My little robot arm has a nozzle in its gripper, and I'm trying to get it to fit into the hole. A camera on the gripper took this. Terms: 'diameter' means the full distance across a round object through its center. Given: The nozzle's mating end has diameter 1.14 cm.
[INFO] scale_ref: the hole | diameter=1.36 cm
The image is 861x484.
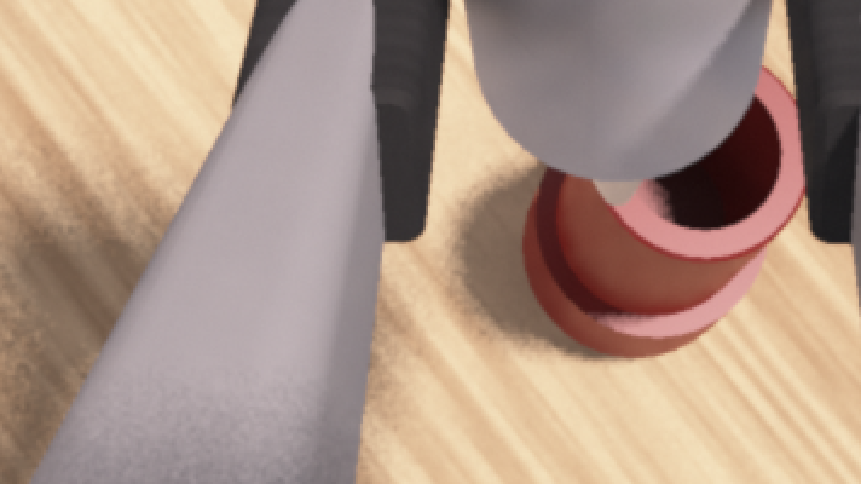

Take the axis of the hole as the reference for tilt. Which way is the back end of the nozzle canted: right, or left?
It's canted left.
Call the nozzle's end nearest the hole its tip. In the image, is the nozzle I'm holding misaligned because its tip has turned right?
Yes
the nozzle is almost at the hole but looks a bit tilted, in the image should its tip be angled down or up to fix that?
its tip should be angled up.
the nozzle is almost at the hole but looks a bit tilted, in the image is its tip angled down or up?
its tip is angled down.
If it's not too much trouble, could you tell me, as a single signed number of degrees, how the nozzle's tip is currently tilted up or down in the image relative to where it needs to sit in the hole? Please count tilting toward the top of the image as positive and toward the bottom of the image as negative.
-6°
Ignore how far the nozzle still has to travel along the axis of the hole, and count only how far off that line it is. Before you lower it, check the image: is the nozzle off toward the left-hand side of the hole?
Yes
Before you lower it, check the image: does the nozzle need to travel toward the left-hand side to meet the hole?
No
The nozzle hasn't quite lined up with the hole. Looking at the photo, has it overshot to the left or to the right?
It has overshot to the left.
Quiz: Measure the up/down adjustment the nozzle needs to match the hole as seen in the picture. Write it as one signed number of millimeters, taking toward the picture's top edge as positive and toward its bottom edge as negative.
+9 mm
